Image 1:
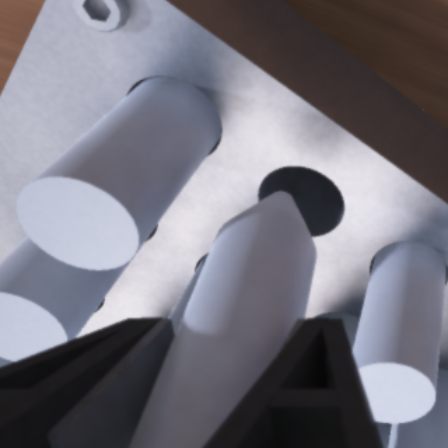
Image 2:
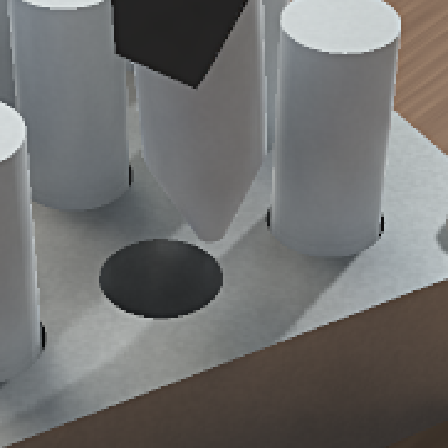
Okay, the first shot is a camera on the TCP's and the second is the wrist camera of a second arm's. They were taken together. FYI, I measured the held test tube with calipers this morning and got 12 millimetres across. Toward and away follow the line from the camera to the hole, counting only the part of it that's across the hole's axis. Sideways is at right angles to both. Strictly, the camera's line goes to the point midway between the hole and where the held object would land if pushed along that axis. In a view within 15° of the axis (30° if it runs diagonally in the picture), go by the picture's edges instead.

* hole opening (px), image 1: [301, 203]
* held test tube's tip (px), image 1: [282, 200]
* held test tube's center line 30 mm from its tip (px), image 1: [229, 375]
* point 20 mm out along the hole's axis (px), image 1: [263, 290]
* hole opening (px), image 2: [161, 277]
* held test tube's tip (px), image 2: [210, 232]
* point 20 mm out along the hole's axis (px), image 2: [160, 119]
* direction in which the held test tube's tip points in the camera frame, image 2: [0.05, 0.72, 0.69]
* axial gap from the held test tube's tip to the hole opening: 7.6 mm
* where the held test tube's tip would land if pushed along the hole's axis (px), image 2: [209, 289]
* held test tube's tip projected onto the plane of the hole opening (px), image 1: [295, 172]

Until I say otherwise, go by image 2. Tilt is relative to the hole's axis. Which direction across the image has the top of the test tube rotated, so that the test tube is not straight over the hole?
Left

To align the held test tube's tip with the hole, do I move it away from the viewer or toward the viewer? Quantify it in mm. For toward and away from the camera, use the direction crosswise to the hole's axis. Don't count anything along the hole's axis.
away, 1.8 mm

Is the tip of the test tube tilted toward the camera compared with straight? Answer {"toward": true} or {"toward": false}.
{"toward": false}

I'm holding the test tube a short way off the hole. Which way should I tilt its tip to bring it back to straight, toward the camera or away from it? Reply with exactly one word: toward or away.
toward

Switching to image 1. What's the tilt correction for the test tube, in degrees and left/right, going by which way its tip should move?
5° right

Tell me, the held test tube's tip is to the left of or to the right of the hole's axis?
left

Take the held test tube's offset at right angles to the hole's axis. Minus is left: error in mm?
-2.6 mm
